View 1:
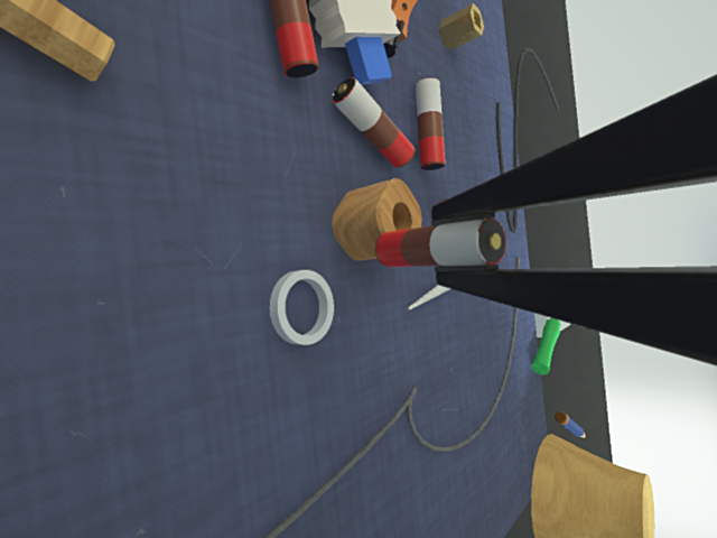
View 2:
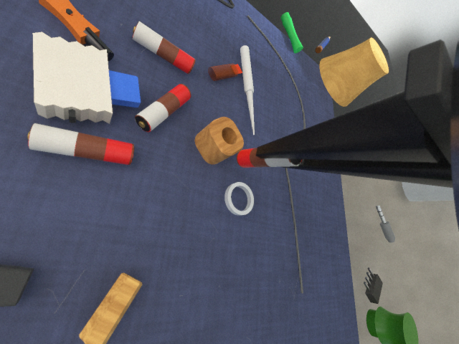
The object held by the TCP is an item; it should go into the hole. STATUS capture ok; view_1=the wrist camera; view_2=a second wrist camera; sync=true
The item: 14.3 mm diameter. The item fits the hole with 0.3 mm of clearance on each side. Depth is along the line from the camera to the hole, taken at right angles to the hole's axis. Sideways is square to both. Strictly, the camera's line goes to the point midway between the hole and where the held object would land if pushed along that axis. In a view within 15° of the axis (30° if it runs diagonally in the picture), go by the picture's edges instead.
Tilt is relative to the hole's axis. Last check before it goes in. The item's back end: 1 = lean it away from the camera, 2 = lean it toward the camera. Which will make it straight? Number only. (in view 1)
1
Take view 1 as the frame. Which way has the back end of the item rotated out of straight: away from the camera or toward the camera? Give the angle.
Toward the camera, 14°
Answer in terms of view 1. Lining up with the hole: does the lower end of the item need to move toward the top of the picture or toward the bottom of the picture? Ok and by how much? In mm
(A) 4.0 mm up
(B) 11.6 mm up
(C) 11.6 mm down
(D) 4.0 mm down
B
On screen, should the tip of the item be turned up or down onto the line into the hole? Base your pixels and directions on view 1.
down
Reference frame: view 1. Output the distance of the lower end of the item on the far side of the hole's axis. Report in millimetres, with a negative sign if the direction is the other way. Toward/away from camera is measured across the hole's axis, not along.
-18.0
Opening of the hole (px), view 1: [402, 218]
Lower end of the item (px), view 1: [388, 249]
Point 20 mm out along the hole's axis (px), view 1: [443, 210]
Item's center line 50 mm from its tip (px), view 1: [492, 241]
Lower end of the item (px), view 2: [243, 158]
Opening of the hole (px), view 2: [229, 135]
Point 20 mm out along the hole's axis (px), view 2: [245, 125]
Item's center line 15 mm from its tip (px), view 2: [256, 157]
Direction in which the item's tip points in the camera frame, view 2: [-0.58, 0.00, 0.82]
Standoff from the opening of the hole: 3.1 mm
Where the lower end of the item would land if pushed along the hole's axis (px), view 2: [241, 159]
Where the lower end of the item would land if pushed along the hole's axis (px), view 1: [382, 250]
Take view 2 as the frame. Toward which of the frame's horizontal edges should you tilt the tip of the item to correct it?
Toward the bottom edge
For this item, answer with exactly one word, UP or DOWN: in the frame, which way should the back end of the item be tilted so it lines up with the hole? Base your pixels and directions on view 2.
UP
